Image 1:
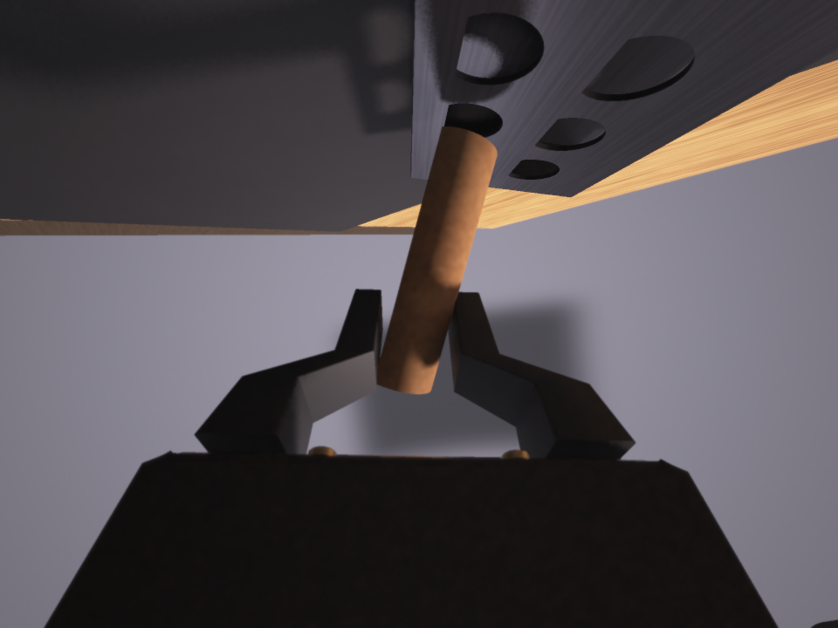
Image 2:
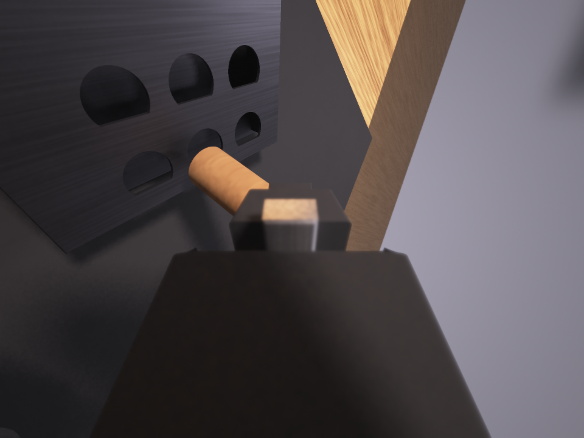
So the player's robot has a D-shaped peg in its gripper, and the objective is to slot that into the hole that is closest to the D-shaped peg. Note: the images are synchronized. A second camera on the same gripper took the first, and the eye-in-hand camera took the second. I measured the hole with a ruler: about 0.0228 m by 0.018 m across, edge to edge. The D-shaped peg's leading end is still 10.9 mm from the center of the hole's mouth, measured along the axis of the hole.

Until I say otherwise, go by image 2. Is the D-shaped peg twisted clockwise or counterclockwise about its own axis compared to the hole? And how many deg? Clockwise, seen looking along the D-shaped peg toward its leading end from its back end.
0 degrees
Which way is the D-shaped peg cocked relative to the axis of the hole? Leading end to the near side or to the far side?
Near side
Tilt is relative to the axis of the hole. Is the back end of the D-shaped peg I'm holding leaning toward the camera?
No.
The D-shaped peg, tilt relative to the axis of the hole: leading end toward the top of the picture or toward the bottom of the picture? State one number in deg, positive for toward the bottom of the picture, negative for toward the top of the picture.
-6
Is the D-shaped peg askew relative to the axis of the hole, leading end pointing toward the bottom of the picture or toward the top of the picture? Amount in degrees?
Up, 6 degrees
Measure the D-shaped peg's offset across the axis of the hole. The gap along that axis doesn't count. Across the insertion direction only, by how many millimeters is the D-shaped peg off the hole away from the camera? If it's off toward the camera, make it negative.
-4 mm
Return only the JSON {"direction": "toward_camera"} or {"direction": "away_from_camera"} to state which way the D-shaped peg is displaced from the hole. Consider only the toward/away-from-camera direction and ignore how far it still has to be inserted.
{"direction": "toward_camera"}
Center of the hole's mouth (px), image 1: x=466, y=123
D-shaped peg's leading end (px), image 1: x=459, y=147
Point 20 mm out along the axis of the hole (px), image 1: x=458, y=187
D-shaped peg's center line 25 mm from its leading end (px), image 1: x=437, y=230
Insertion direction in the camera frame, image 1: [0.11, -0.99, -0.09]
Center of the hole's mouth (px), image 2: x=206, y=150
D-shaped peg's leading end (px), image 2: x=207, y=166
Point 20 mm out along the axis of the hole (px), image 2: x=232, y=163
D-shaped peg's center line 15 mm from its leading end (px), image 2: x=228, y=182
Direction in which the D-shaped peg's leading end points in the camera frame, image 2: [-0.77, -0.58, 0.28]
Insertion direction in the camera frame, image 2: [-0.79, -0.47, 0.39]
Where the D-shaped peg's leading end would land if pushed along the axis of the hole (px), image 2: x=194, y=159
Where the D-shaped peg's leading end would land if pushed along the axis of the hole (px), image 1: x=464, y=108
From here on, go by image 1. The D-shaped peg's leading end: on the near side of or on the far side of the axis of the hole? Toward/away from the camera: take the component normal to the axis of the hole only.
Near side
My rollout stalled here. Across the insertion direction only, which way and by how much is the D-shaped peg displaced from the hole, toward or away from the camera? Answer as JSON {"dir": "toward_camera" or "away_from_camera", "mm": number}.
{"dir": "toward_camera", "mm": 9}
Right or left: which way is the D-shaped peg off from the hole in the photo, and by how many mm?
Left, 1 mm
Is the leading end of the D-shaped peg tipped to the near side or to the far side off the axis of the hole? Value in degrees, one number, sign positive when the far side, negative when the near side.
1
